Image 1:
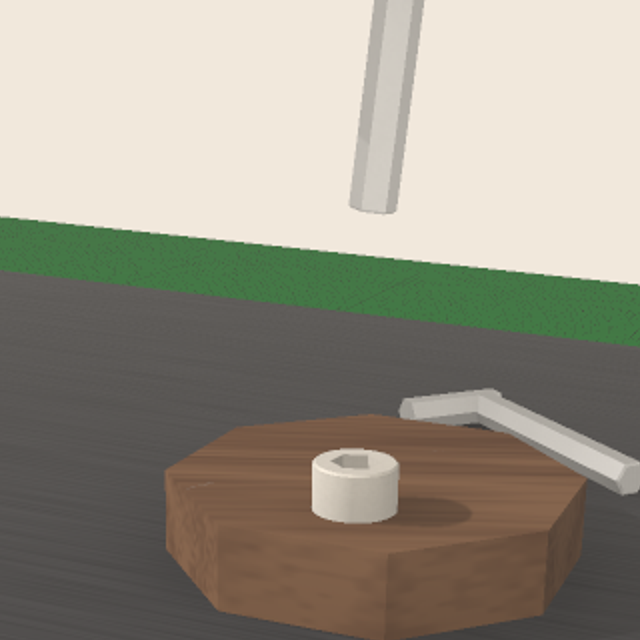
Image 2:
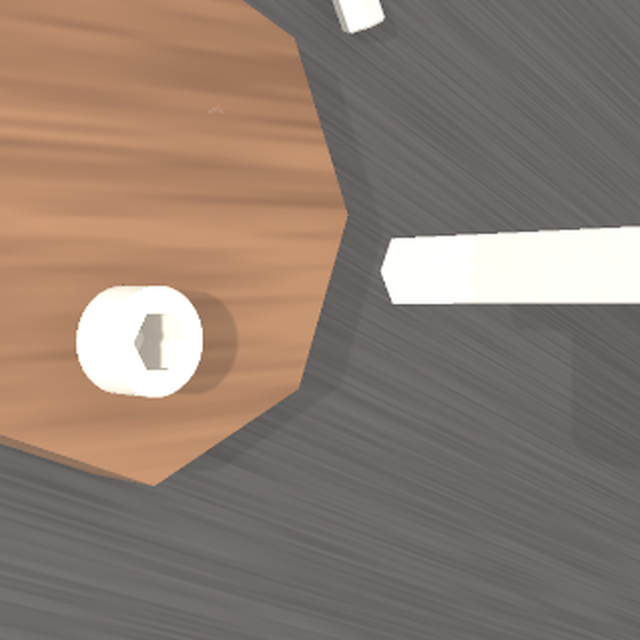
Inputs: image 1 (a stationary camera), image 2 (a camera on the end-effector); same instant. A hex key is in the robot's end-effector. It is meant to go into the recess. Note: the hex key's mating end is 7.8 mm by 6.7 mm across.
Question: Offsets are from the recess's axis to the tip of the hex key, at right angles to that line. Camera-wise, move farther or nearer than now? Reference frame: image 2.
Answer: Nearer

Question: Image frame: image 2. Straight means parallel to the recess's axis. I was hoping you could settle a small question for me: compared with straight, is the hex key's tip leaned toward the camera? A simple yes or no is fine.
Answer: Yes

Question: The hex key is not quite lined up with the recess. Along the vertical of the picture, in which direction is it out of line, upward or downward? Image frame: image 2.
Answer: Upward

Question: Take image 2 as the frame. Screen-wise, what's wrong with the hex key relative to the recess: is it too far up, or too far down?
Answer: It's too far up on the screen.
